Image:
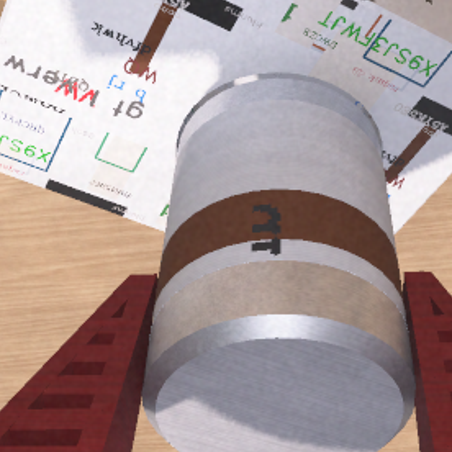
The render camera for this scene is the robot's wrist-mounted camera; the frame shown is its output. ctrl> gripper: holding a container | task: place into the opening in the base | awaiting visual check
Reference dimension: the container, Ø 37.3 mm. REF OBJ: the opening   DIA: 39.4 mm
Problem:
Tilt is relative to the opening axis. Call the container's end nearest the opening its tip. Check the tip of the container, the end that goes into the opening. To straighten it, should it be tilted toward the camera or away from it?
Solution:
Toward the camera
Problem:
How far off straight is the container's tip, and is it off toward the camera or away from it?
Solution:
2°, away from the camera
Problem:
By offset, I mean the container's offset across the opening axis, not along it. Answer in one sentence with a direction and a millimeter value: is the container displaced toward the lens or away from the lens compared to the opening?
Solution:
It is displaced 3.2 mm toward the lens.
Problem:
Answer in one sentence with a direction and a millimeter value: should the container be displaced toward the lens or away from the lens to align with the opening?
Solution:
It should be displaced 3.2 mm away from the lens.
